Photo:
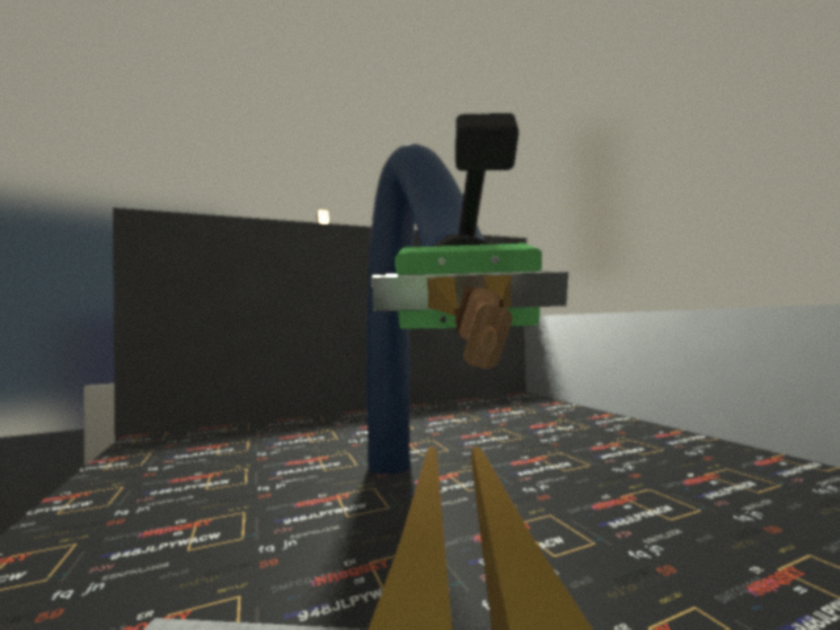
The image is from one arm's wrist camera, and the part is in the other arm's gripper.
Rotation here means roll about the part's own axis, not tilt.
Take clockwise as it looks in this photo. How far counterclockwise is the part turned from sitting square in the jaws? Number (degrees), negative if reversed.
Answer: -17
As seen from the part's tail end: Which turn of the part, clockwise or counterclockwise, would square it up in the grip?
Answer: Clockwise
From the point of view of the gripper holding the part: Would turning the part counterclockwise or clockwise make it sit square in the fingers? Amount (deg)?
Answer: 17° clockwise
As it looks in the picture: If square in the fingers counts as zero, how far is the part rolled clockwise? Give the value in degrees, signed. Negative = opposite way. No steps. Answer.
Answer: 17
